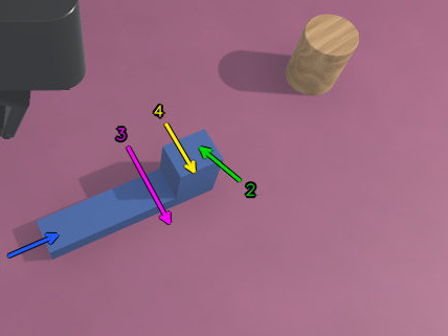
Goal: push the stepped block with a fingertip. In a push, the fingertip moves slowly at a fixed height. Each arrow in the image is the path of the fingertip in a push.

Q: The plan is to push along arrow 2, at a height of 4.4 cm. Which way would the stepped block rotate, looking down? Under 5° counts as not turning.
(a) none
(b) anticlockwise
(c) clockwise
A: b
